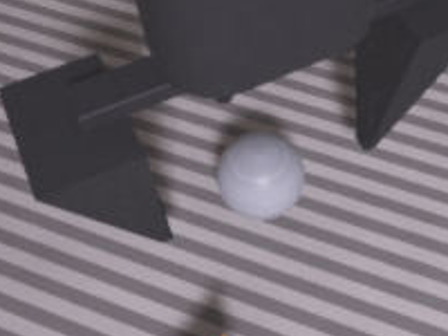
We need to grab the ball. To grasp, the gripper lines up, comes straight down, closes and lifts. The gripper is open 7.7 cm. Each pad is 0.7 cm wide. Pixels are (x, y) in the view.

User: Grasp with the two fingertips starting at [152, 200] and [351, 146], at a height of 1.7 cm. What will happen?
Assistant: It's held firmly, and lifts cleanly.
